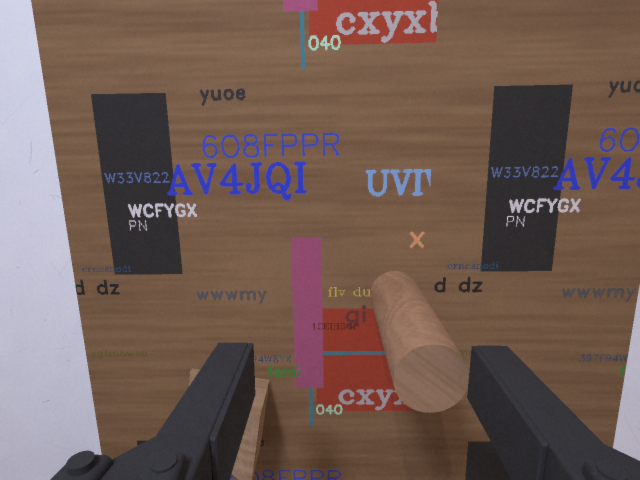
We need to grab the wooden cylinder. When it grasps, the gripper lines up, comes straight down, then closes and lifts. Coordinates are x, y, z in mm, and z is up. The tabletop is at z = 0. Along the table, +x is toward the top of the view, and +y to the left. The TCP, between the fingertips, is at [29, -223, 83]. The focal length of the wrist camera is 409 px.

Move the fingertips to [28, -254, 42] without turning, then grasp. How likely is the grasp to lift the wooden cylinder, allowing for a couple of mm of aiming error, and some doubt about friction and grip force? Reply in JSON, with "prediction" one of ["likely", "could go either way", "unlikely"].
{"prediction": "likely"}

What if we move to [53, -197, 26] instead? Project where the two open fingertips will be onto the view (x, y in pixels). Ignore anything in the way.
[216, 249] and [368, 250]

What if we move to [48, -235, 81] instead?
[292, 311] and [511, 314]
